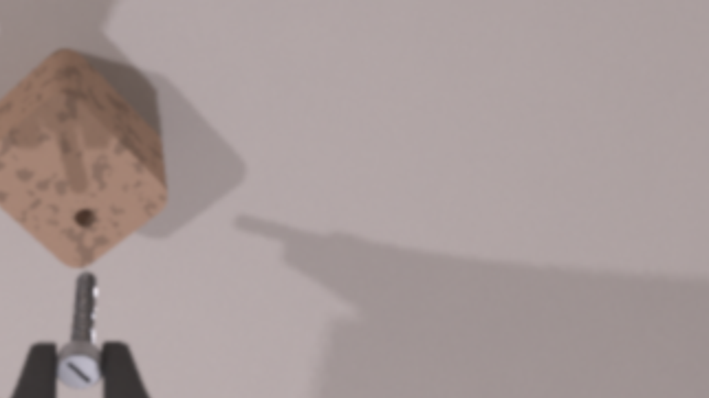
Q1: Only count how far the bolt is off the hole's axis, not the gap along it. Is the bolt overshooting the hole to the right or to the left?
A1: right
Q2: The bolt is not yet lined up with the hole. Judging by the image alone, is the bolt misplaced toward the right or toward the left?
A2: Toward the right
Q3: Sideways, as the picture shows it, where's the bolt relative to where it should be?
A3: Too far right
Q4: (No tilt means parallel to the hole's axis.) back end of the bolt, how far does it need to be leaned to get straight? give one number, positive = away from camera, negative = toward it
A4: +3°
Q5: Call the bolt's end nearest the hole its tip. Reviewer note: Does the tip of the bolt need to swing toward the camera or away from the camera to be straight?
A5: The tip needs to swing 3° toward the camera.
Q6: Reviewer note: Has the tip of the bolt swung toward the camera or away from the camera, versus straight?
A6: The tip has swung 3° away from the camera.
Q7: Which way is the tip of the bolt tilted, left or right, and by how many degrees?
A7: Right, 2 degrees
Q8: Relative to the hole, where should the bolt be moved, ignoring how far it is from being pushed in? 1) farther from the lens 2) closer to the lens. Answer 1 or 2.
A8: 2
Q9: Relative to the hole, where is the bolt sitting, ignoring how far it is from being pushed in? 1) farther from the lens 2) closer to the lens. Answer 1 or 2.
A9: 1
